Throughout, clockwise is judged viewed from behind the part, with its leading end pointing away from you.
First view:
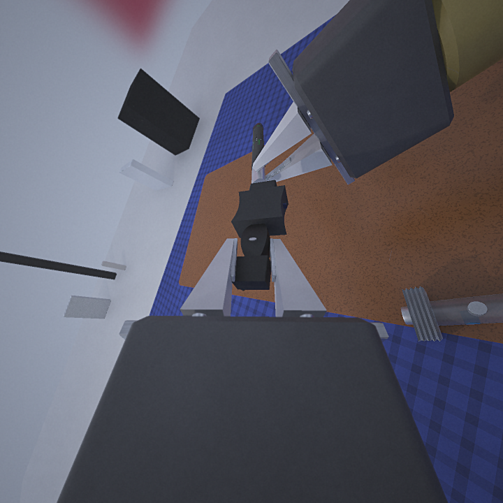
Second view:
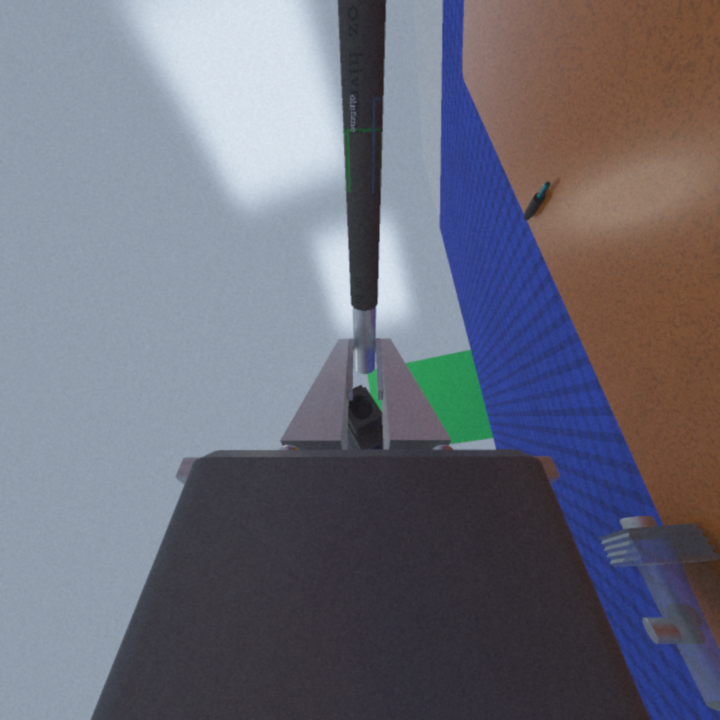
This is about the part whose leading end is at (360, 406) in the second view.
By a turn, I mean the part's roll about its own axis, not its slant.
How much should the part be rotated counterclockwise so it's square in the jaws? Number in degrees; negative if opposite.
-16
